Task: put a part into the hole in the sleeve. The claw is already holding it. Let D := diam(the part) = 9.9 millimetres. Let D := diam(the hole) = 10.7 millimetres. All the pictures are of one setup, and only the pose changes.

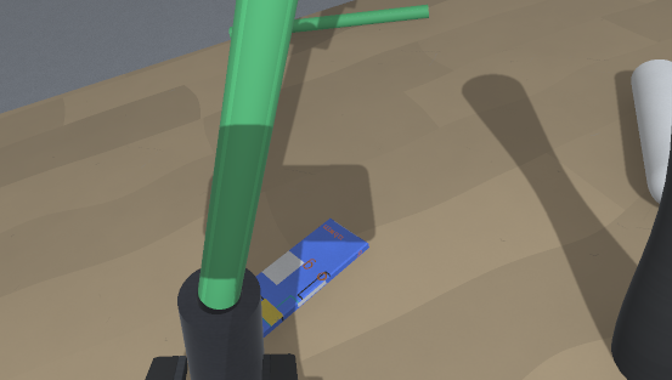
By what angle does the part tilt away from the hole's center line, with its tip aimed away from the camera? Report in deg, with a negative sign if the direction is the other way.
4

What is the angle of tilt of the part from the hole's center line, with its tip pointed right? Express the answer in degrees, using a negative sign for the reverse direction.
-10
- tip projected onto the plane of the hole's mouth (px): (219, 293)
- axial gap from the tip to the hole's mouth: 1 mm

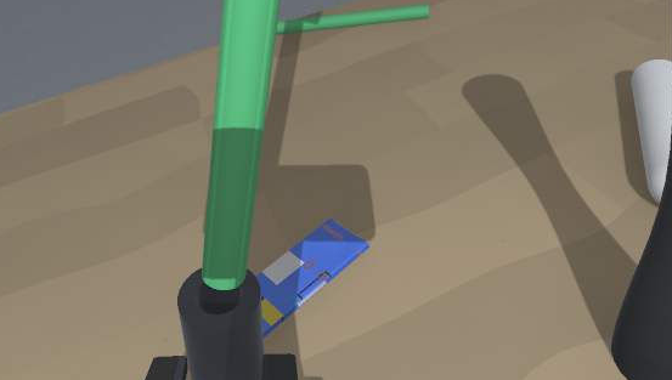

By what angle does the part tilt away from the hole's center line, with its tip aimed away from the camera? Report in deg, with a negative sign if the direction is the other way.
-4

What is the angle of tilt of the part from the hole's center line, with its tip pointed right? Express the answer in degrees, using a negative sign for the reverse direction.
-9
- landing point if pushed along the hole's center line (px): (226, 296)
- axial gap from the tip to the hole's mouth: 8 mm

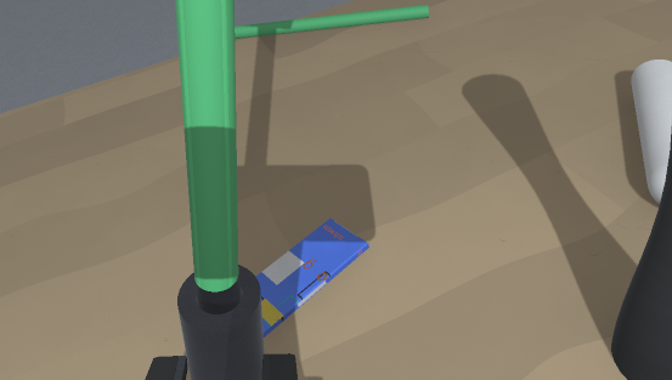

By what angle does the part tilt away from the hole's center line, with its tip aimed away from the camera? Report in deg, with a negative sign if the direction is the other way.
-2

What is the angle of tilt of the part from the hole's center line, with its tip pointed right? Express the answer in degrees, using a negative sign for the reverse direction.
-3
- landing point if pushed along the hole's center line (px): (219, 295)
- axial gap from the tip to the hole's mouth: 7 mm

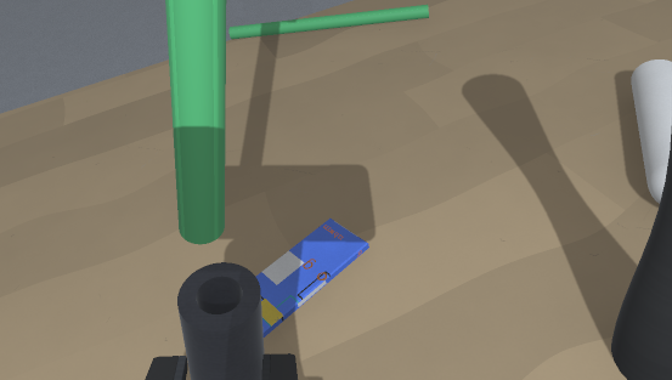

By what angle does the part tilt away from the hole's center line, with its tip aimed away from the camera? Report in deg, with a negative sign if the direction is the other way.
3

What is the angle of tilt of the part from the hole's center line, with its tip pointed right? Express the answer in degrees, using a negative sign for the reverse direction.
-4
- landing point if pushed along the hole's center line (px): (209, 284)
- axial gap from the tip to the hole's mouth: 19 mm

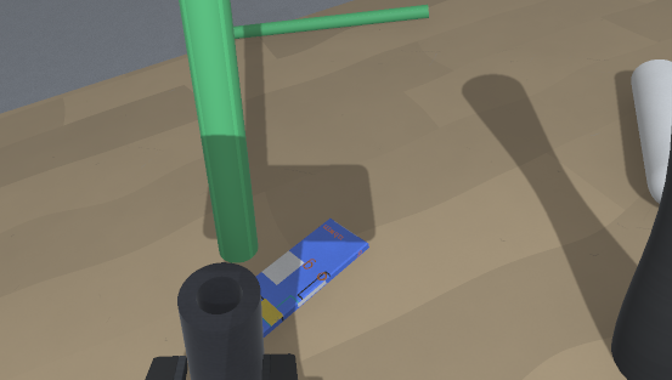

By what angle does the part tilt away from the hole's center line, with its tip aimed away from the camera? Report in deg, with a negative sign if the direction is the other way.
-3

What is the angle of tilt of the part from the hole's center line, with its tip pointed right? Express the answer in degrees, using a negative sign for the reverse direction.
2
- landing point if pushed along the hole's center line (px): (238, 249)
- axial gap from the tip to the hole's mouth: 0 mm

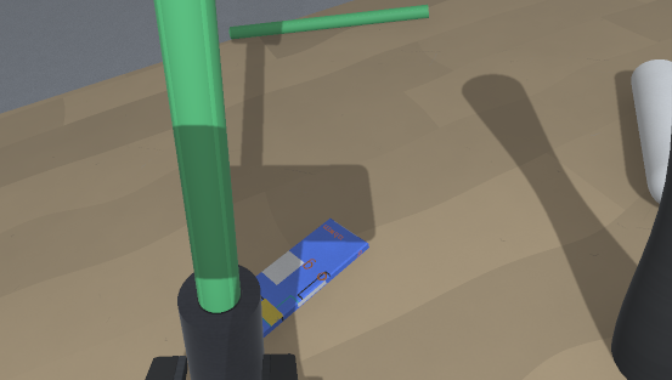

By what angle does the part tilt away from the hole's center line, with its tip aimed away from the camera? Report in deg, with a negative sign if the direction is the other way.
0

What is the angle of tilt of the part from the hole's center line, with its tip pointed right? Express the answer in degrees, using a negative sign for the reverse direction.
0
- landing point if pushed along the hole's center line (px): (219, 294)
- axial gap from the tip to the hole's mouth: 0 mm

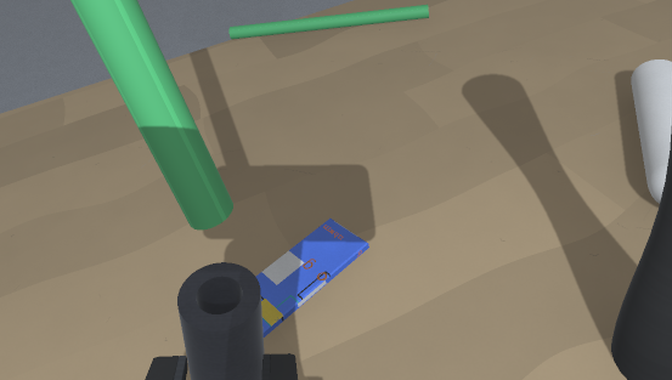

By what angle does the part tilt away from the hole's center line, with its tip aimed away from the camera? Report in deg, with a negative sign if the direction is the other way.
-8

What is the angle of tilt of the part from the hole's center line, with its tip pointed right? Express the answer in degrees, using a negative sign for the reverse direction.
16
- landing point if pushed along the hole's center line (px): (220, 294)
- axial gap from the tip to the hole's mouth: 26 mm

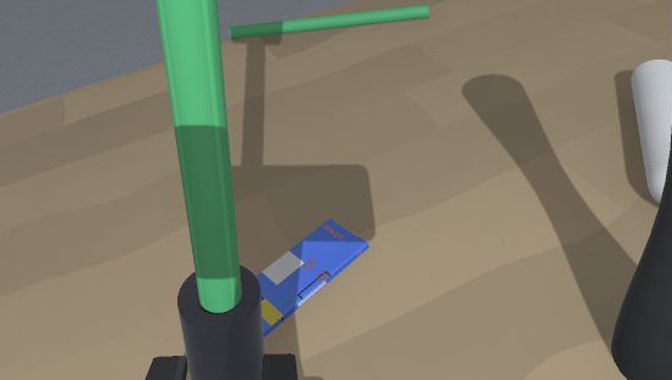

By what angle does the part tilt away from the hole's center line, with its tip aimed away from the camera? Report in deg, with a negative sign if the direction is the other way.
0

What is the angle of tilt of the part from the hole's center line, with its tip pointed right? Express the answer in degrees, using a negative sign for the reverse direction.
0
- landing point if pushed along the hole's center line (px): (220, 295)
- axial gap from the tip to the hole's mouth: 0 mm
